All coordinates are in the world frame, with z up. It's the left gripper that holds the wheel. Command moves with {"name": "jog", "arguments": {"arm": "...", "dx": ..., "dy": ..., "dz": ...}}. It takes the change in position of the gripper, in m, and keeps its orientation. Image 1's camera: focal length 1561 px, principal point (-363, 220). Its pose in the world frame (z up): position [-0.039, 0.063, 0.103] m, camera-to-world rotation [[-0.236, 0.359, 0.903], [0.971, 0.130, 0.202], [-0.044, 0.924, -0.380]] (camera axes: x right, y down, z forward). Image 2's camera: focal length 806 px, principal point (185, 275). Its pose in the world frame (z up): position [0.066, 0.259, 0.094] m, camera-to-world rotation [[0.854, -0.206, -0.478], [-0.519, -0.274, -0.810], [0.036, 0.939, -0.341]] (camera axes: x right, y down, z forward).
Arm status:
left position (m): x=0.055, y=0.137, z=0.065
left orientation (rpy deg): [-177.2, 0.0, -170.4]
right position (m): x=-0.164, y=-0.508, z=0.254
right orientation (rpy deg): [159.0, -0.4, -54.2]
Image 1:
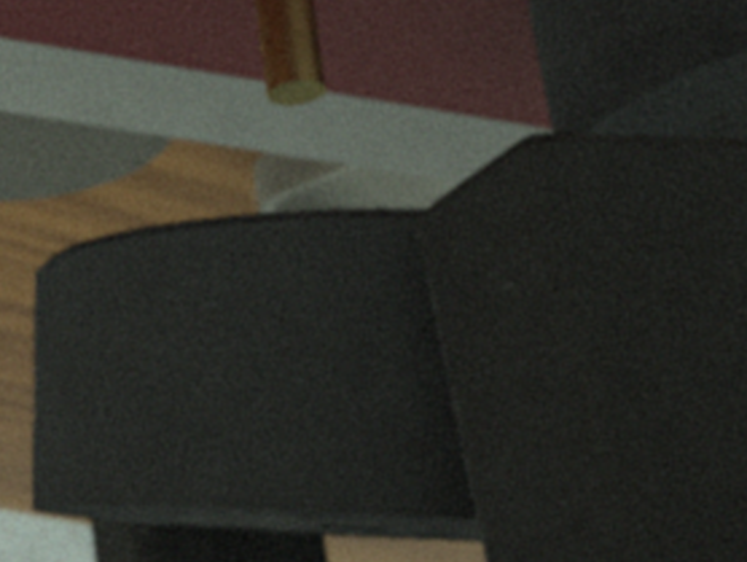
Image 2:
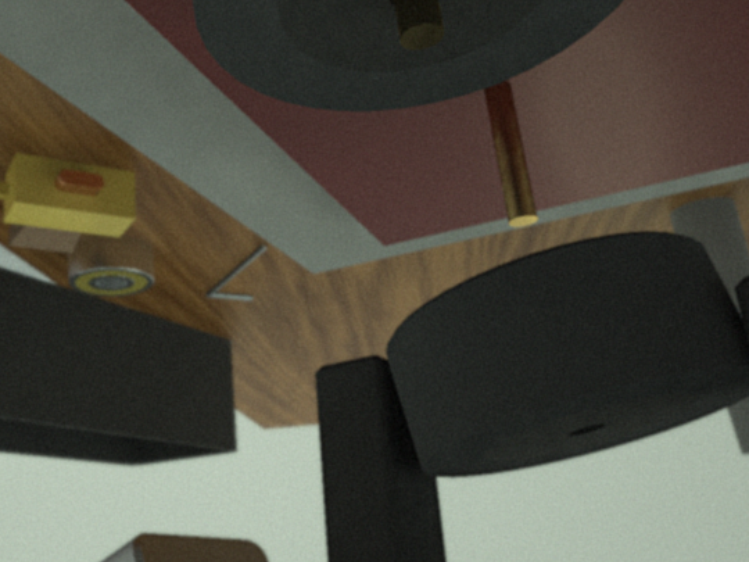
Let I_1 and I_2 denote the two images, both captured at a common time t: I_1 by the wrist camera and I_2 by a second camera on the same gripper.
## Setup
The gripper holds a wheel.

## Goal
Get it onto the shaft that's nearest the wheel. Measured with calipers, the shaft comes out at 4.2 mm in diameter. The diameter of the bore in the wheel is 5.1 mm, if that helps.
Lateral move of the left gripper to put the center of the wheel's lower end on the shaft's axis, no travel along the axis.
{"name": "jog", "arguments": {"arm": "left", "dx": 0.000, "dy": -0.002, "dz": 0.000}}

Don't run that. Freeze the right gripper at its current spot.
{"name": "jog", "arguments": {"arm": "right", "dx": 0.000, "dy": 0.000, "dz": 0.000}}
